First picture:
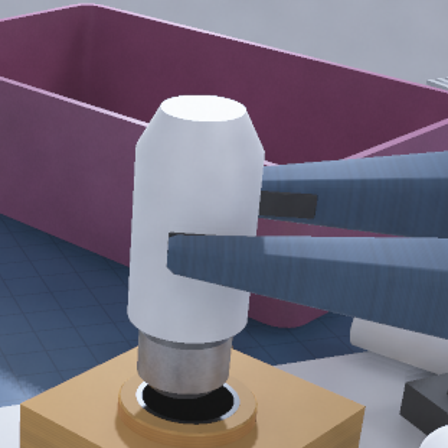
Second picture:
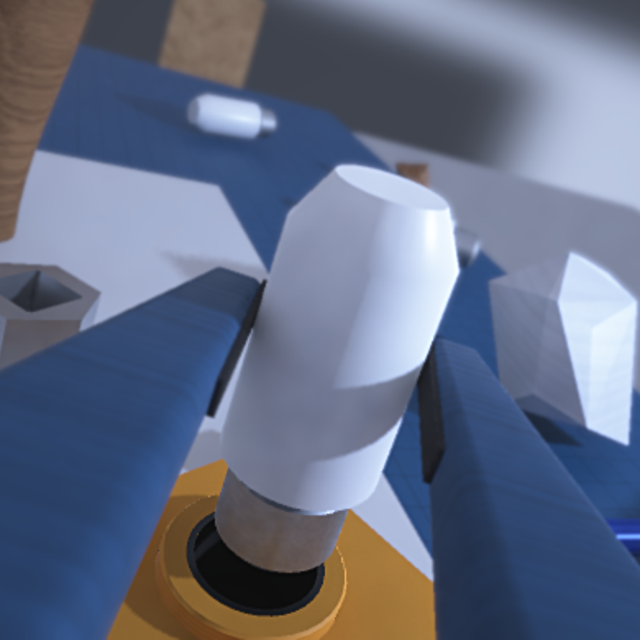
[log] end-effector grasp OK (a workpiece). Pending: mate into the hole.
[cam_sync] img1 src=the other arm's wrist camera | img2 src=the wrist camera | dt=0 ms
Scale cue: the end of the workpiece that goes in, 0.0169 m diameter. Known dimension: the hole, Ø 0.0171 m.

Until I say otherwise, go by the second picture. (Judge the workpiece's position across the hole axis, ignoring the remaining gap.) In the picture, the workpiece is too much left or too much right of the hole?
Too much right
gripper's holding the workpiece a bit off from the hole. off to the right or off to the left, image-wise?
to the right
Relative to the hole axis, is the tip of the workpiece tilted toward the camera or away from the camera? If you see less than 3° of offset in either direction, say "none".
none
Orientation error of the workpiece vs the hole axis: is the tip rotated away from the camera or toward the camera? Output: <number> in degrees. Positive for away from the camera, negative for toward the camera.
0
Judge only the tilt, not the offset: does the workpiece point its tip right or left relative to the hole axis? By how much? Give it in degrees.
Right, 1°
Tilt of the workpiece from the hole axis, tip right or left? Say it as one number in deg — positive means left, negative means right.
-1
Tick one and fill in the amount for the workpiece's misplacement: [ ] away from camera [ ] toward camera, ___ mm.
Away from camera, 1 mm
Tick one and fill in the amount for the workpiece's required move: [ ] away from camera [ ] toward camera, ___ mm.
Toward camera, 1 mm
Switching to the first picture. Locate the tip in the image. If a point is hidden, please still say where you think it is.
[181, 382]
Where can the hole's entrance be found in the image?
[187, 397]
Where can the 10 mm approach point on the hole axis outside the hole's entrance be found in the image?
[192, 349]
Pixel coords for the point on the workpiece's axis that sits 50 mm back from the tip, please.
[202, 118]
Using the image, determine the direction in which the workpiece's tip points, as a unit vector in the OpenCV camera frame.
[-0.02, 0.86, 0.51]
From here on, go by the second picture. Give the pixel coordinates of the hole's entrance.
[257, 557]
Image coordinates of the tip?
[271, 538]
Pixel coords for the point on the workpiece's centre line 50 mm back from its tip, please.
[387, 201]
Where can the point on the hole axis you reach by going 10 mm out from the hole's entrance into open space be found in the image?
[278, 498]
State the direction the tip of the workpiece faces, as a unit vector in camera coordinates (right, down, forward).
[-0.31, 0.91, 0.28]
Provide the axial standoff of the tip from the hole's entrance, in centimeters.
0.2 cm
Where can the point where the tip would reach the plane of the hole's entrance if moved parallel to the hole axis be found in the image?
[266, 552]
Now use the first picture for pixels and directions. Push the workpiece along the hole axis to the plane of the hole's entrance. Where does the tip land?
[180, 394]
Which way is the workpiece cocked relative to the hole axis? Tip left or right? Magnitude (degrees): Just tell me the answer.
0°
